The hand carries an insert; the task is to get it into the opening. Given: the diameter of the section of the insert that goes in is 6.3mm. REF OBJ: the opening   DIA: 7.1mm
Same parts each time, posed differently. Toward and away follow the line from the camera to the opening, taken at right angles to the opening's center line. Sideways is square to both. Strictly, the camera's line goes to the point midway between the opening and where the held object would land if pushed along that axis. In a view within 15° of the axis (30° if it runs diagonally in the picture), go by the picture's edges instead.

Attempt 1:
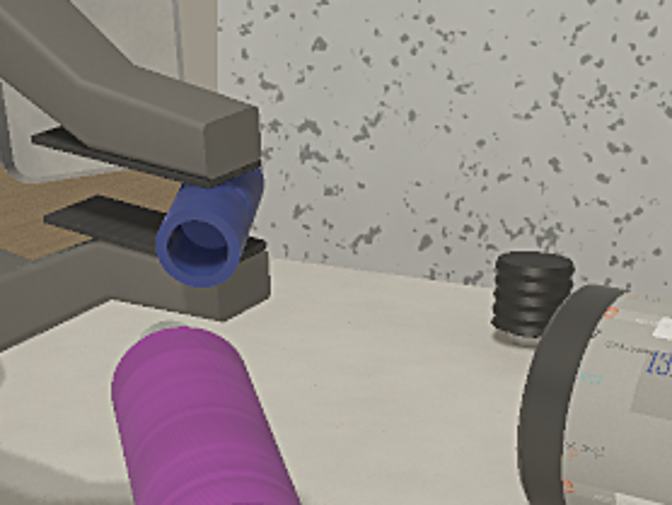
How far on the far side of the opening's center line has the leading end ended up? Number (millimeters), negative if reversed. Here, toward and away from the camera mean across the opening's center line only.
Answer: -1.7

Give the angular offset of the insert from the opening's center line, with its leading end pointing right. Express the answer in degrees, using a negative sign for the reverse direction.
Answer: -16
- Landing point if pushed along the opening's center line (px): (212, 240)
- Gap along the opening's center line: 28.0 mm

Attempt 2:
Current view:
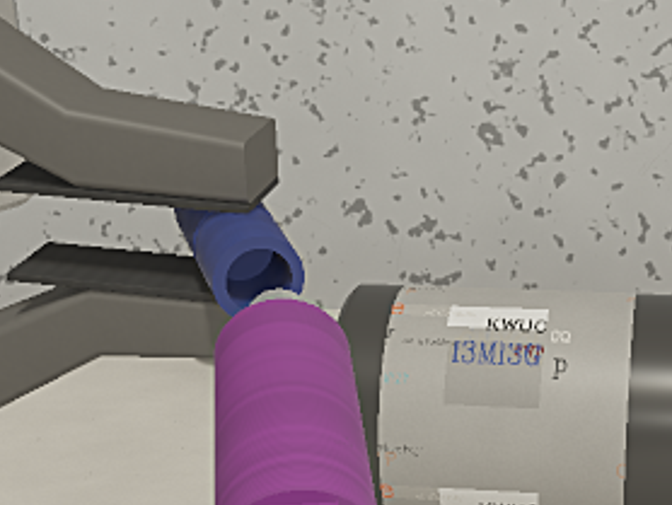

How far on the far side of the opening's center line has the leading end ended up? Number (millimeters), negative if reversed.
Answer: -0.2

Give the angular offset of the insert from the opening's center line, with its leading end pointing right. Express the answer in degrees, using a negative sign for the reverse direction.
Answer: +11
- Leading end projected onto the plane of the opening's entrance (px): (257, 279)
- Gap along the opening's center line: 9.6 mm

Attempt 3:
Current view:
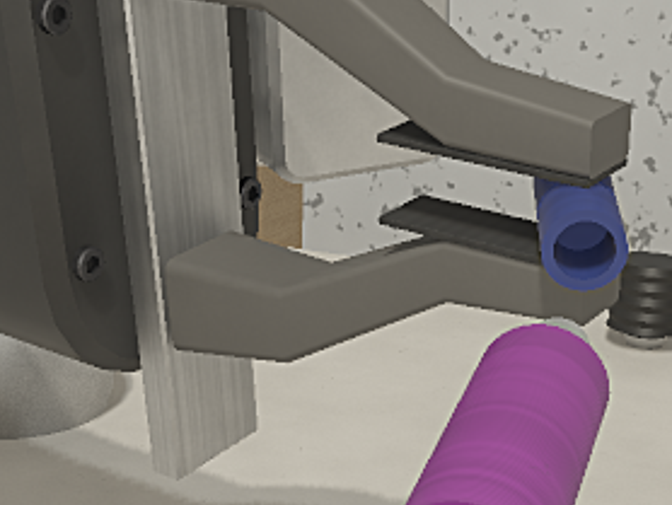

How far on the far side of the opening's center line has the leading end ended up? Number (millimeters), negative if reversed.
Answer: +0.7

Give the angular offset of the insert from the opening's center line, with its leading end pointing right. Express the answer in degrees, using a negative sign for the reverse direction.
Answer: +14
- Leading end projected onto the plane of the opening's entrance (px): (549, 262)
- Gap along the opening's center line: 21.0 mm

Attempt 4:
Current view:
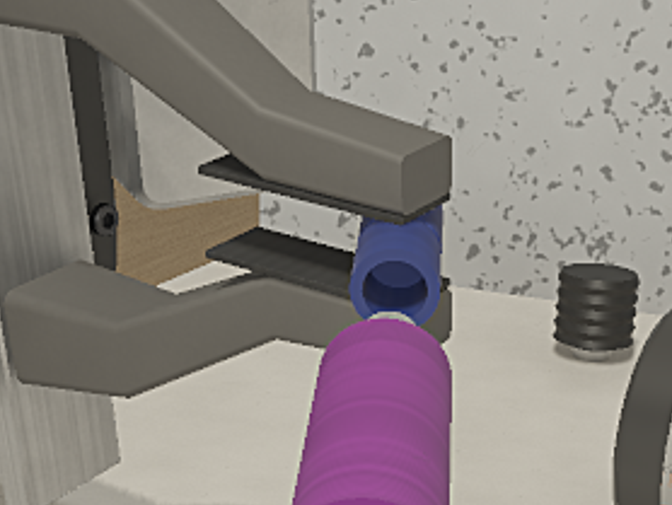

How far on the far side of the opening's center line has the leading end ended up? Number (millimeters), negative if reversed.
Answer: 0.0

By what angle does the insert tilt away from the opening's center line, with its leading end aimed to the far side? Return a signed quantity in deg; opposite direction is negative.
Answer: 0

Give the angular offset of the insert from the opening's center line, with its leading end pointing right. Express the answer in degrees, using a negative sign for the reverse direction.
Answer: 0
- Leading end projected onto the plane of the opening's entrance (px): (394, 291)
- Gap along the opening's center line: 11.6 mm

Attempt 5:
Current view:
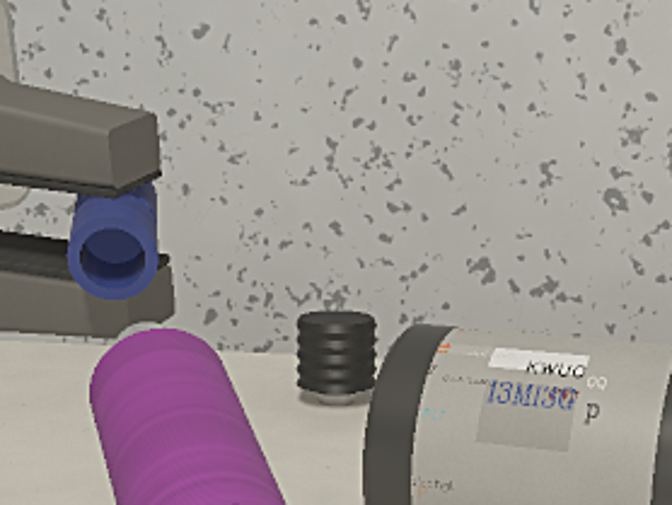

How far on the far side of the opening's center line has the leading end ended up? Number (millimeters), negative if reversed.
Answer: +1.3

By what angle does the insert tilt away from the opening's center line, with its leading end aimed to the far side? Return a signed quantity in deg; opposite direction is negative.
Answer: -2

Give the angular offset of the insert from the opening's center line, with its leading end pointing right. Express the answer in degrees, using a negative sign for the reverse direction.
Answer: -9
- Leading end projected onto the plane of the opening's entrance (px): (146, 272)
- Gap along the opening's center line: 22.6 mm

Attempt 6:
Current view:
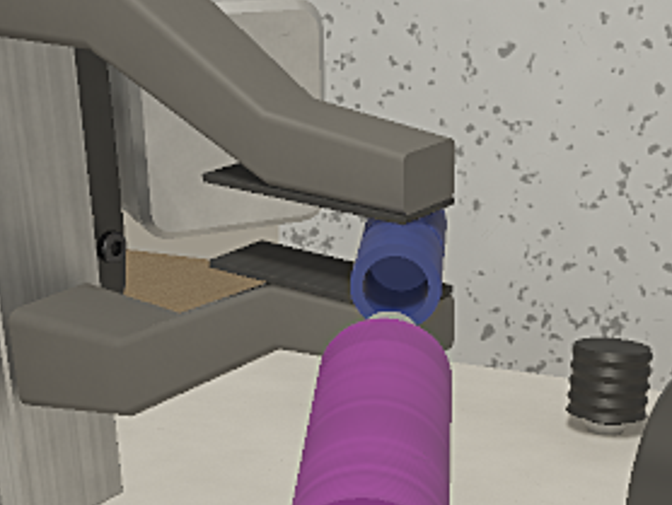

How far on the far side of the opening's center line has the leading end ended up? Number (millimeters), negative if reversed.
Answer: +1.5

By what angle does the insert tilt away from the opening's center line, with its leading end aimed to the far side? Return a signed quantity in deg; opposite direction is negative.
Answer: -4

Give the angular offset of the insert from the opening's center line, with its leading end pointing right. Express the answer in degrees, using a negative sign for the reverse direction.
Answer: -2
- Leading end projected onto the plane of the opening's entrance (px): (396, 300)
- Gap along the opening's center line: 10.8 mm

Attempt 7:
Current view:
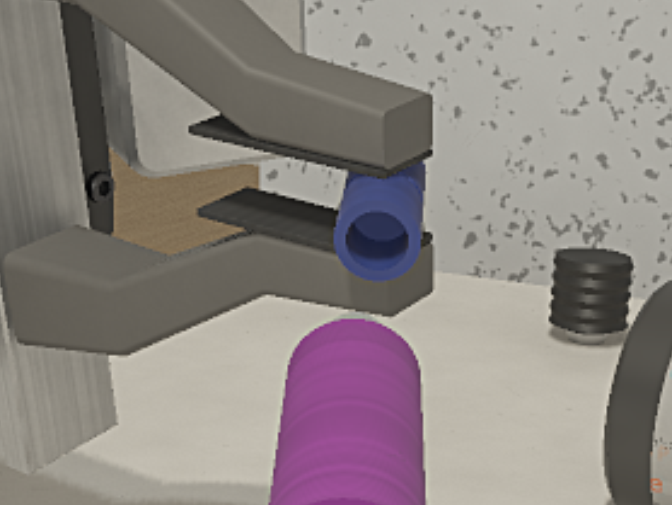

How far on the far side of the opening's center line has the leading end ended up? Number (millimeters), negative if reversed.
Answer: +2.5

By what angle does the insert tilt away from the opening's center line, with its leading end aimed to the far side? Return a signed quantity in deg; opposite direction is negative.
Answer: +1

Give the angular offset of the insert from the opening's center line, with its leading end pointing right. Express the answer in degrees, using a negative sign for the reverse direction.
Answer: -3
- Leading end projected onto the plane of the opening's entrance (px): (368, 260)
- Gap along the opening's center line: 20.1 mm
